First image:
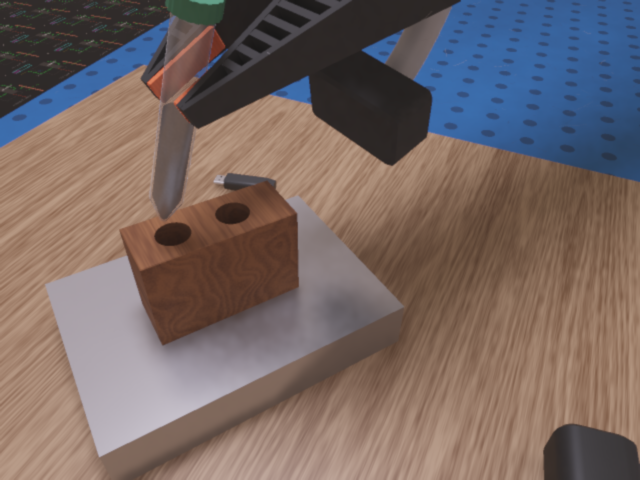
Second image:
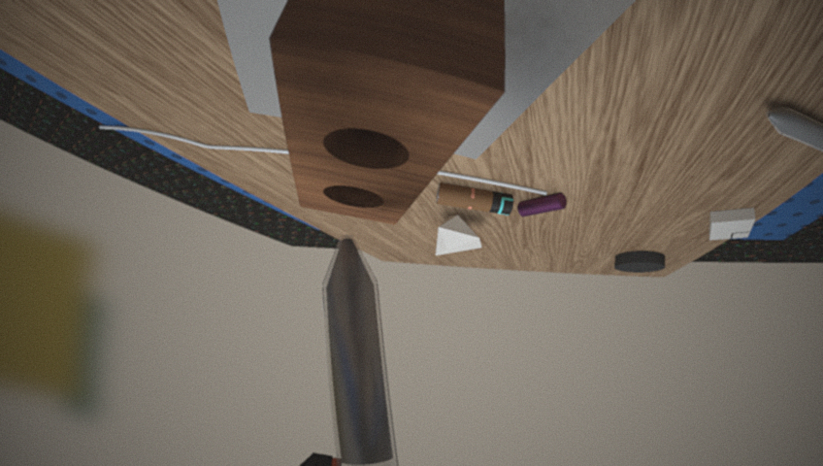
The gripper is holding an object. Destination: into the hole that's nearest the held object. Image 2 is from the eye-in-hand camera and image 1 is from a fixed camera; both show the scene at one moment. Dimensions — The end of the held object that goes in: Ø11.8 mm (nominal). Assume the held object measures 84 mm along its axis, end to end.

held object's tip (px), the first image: (163, 218)
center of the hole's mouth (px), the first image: (172, 233)
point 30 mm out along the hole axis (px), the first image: (157, 167)
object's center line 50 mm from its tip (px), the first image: (180, 102)
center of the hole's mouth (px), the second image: (353, 197)
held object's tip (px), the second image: (346, 237)
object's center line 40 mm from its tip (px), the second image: (363, 427)
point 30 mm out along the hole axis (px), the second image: (329, 335)
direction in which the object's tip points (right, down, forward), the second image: [-0.12, -0.91, 0.39]
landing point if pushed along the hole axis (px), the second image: (353, 200)
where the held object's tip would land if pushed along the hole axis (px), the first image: (167, 236)
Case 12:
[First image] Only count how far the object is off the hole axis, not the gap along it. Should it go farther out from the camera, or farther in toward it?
Farther out from the camera, 0.7 mm.
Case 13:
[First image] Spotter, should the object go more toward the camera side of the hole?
No
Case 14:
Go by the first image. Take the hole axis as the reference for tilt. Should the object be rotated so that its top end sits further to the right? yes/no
no
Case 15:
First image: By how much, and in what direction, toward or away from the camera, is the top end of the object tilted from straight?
10° toward the camera
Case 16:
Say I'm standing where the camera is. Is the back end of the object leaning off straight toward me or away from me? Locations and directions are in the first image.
Toward
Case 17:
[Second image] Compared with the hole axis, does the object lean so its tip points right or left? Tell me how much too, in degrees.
left, 12 degrees
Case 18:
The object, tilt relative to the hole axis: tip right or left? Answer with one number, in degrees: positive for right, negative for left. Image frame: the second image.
-12
